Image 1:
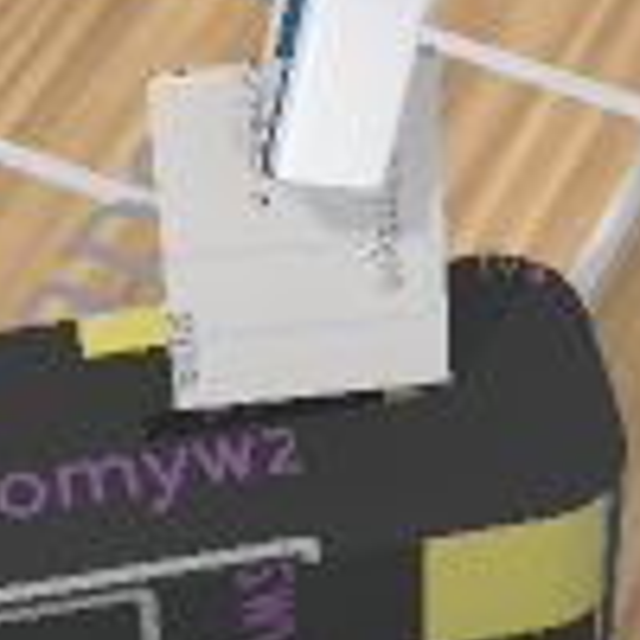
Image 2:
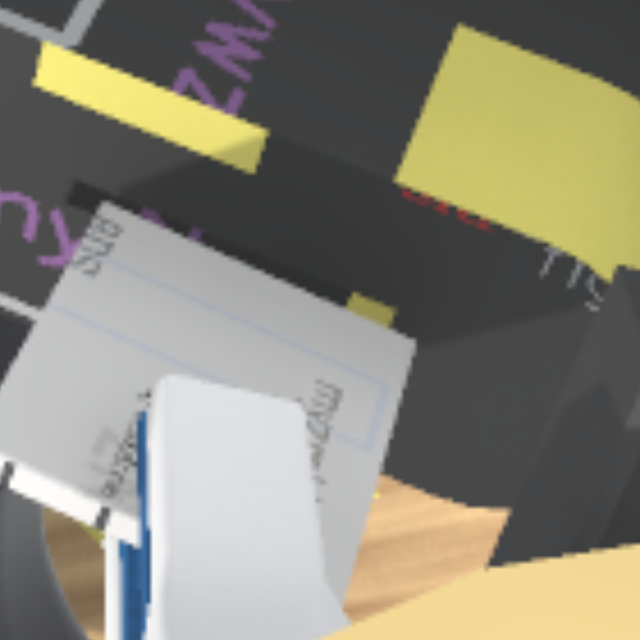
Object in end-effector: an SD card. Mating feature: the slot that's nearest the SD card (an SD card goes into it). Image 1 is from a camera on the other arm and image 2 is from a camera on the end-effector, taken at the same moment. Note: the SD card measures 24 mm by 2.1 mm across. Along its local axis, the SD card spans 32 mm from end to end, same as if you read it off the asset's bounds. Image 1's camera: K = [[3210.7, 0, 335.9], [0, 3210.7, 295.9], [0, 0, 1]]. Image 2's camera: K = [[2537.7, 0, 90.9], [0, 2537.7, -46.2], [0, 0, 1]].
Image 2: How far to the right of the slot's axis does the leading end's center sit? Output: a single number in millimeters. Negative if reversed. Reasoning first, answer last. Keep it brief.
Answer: Leading end at [254, 281], slot at [227, 255]
Gap along the axis ≈ 1.3 mm
Pushed straight in, it lands at [260, 267]
Its miss has a component of 34.7 px right
Scale that way ≈ 14.15 px/mm
Offset = 34.7 / 14.15 = 2.5 mm
Final answer: 2.5
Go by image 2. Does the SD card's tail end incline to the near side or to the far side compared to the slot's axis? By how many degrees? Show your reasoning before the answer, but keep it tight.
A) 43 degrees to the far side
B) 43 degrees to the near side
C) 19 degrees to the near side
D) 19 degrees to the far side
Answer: Leading end at [254, 281]
10 mm back along its center line: [225, 352]
If it were straight, that would be at [208, 385]
The difference has a component of 30.2 px to the near side
At about 9.09 px/mm, that's 30.2 / 9.09 = 3.3 mm
Its tail end leans asin(3.3 / 10) = 19° that way, so its leading end points to the far side
Final answer: C
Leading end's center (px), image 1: [312, 390]
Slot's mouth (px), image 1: [285, 405]
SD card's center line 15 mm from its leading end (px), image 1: [302, 241]
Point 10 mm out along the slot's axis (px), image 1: [281, 332]
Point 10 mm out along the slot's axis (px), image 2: [181, 358]
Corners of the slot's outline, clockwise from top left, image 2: [71, 177], [396, 310], [386, 334], [64, 202]
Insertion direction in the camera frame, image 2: [0.36, -0.62, 0.70]
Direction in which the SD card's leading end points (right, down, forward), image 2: [0.26, -0.36, 0.90]
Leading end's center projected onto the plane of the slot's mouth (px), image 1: [312, 400]
